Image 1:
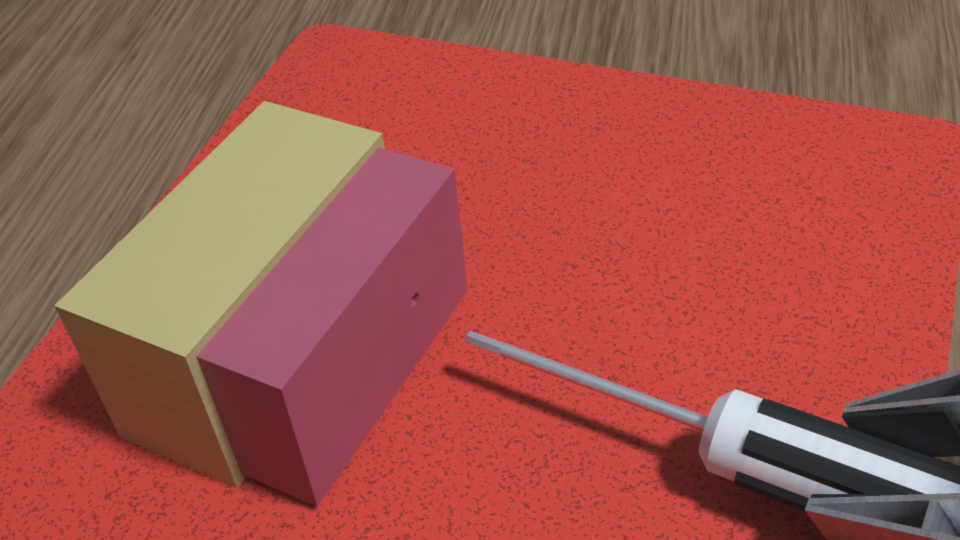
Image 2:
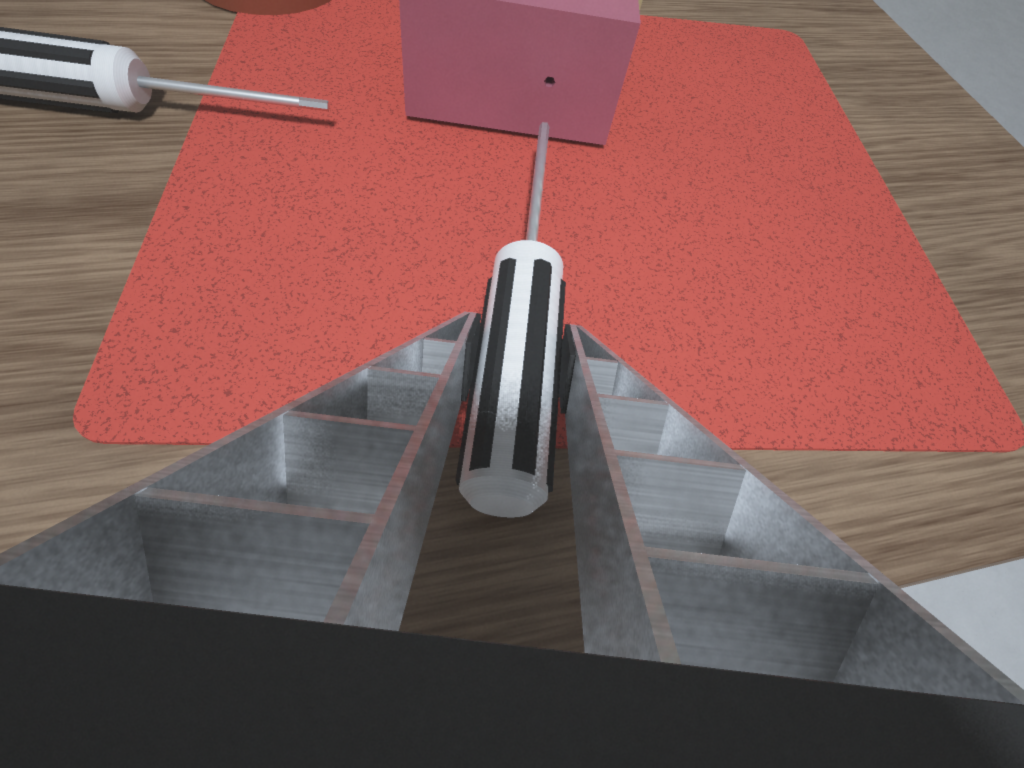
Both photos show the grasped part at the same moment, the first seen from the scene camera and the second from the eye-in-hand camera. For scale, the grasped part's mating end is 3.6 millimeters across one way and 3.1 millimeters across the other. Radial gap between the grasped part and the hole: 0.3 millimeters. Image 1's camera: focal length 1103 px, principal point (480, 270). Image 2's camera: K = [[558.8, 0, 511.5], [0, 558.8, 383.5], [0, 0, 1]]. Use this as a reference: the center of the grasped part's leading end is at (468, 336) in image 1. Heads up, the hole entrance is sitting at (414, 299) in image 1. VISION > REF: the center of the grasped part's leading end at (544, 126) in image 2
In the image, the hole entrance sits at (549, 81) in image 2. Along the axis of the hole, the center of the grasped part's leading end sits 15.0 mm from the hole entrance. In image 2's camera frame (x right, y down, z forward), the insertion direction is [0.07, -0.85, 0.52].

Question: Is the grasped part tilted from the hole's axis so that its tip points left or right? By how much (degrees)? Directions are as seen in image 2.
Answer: 1 deg right
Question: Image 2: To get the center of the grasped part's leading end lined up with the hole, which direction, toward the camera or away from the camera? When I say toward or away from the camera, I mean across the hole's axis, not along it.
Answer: toward
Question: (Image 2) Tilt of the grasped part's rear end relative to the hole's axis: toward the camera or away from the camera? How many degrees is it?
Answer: 0 deg
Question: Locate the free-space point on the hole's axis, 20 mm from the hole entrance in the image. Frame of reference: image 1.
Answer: (483, 322)
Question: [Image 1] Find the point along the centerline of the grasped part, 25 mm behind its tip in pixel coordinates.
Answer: (555, 368)
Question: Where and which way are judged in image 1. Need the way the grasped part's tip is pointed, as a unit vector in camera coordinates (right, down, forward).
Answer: [-0.88, -0.30, 0.38]
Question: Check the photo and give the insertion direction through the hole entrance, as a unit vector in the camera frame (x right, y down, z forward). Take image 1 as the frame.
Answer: [-0.89, -0.28, 0.37]
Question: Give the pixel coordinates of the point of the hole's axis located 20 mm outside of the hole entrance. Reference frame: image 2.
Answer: (547, 114)
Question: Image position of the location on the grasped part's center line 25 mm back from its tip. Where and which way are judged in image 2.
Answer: (539, 171)
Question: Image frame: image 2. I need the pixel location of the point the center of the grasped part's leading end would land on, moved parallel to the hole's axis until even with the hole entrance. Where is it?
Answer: (546, 101)
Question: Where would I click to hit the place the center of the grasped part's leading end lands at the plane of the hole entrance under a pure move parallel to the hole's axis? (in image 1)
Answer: (418, 319)
